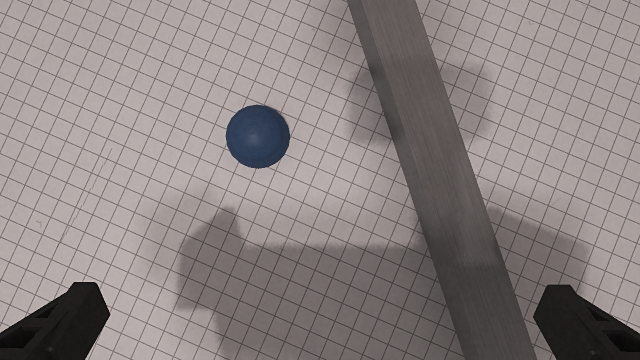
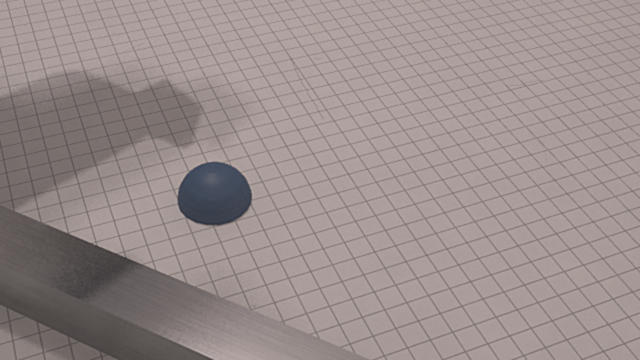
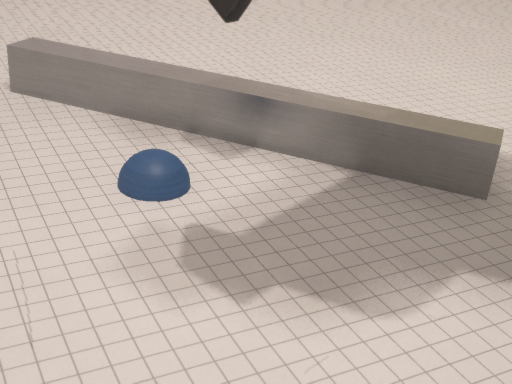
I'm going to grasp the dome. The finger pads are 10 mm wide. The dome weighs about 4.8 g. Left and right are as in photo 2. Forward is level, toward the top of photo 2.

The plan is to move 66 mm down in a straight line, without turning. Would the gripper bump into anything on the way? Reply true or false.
true
